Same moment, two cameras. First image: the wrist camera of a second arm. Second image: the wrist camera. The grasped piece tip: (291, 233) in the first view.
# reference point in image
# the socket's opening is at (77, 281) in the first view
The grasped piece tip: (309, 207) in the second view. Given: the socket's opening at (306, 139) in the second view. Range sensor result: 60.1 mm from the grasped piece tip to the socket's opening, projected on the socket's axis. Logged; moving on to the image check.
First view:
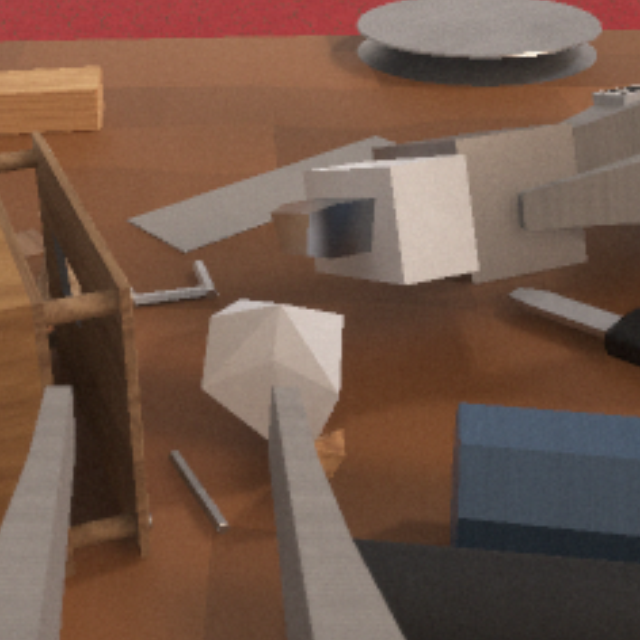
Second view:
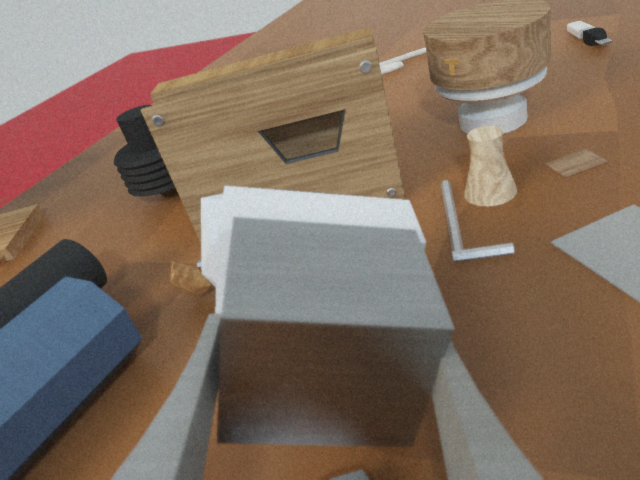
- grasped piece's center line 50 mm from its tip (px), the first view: (451, 206)
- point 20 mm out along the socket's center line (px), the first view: (151, 267)
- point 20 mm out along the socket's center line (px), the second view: (306, 159)
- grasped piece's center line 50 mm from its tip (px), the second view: (319, 309)
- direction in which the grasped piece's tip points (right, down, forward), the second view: [-0.07, -0.56, 0.82]
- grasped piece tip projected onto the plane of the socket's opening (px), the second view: (309, 135)
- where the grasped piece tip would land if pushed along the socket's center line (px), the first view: (75, 273)
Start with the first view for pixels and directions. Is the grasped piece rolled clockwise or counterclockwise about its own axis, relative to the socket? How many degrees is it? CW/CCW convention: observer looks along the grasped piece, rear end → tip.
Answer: clockwise, 21°
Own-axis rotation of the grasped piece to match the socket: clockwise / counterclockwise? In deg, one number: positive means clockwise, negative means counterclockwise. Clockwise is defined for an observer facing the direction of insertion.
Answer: -21
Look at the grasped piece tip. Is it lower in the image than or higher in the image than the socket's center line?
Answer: higher
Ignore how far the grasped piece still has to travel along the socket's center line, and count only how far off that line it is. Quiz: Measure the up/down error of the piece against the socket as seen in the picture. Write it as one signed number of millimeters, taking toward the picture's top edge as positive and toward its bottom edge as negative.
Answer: +2.1 mm
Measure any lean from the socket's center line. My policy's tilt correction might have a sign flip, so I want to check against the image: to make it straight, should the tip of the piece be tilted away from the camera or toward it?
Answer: The tip should be tilted away from the camera.
